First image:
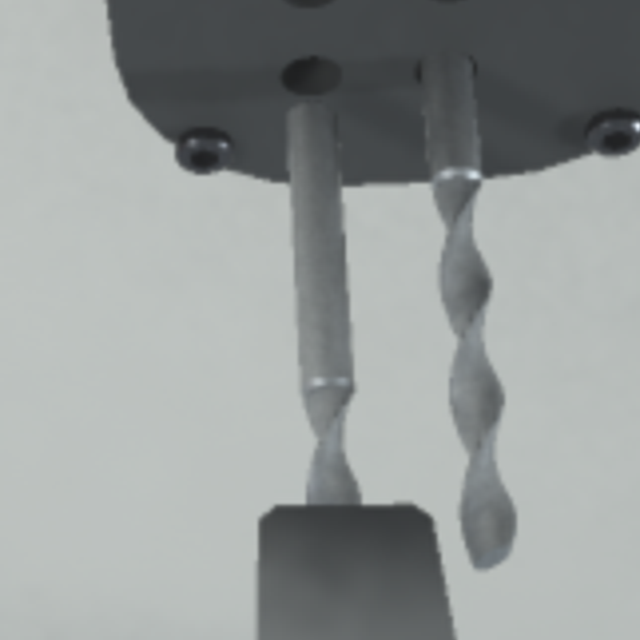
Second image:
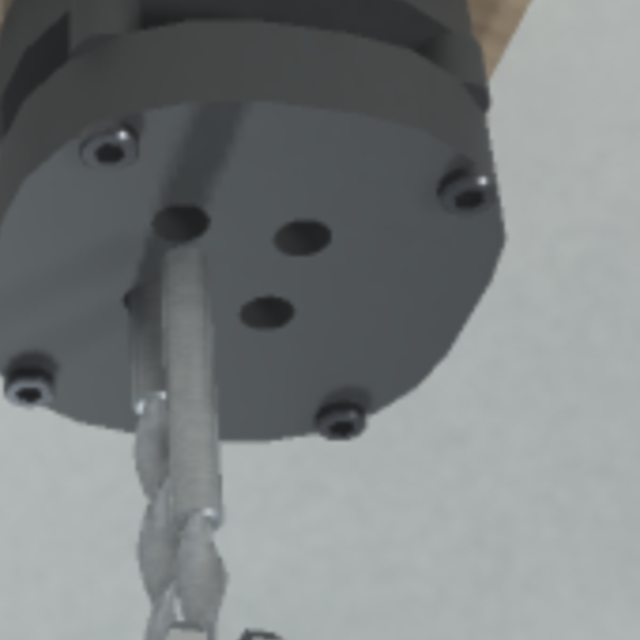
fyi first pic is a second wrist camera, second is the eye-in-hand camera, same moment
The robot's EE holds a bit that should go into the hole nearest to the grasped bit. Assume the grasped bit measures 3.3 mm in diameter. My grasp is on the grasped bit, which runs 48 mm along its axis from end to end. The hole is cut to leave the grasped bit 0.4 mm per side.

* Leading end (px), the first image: (311, 114)
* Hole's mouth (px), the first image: (311, 76)
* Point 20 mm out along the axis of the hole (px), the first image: (325, 327)
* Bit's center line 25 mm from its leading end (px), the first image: (330, 442)
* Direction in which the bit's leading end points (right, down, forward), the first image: [0.00, -0.83, 0.56]
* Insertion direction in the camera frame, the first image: [0.00, -0.83, 0.56]
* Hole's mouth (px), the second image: (180, 223)
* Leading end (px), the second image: (183, 257)
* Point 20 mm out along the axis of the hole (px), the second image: (194, 461)
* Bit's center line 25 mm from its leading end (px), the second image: (200, 570)
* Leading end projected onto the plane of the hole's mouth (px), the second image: (181, 222)
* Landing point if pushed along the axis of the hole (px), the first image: (309, 76)
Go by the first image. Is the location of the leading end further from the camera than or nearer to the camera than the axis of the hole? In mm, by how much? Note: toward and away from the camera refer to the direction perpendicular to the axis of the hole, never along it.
0.0 mm
